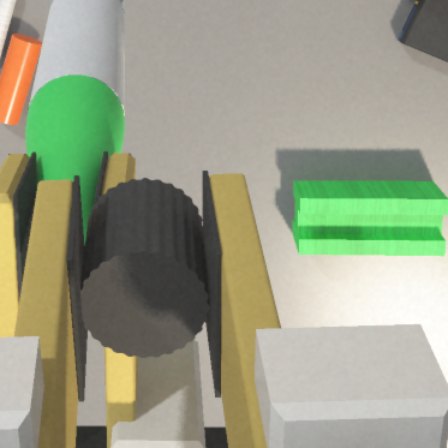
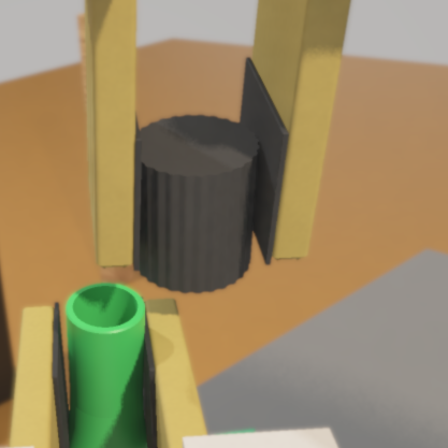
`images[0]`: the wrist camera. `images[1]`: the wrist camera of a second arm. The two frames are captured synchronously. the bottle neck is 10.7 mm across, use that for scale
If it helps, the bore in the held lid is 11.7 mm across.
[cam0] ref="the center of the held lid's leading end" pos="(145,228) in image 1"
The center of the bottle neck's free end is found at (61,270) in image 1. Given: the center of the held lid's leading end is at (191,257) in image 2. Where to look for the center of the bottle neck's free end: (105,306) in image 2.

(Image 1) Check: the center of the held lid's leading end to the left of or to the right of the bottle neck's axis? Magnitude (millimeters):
Right, 12.0 mm

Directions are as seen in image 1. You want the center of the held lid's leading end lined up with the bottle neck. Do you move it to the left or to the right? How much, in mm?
Left, 12.0 mm

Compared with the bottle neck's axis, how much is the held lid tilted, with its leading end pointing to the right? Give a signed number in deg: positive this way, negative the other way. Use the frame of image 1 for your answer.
2

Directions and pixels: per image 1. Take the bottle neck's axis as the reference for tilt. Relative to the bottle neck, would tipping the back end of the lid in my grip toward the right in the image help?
Yes

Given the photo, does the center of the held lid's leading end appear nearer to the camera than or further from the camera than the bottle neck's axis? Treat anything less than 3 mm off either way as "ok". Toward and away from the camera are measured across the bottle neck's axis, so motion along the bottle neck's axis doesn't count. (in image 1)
Nearer
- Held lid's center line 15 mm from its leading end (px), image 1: (143,291)
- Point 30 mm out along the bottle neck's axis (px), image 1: (46,416)
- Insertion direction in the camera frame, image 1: [0.01, -0.43, 0.90]
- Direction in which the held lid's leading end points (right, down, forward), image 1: [0.04, -0.44, 0.90]
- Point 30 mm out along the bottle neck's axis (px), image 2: (103,100)
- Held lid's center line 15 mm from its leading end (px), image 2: (193,164)
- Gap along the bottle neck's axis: 1.6 mm
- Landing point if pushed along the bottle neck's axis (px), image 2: (190,266)
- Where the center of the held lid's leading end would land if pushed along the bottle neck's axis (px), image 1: (144,222)

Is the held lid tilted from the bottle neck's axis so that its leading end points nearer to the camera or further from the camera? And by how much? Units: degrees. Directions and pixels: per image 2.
0°
